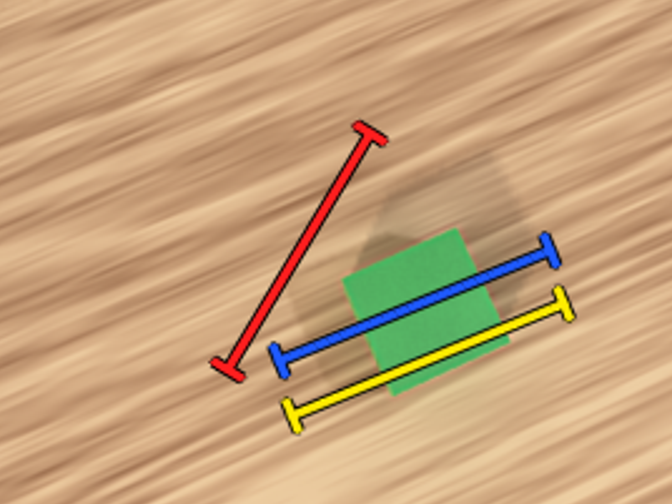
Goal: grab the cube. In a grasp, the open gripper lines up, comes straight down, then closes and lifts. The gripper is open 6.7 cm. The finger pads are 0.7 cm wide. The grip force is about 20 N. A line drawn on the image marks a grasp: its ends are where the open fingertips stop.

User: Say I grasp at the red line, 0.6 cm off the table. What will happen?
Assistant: The fingers miss it, and close on air.
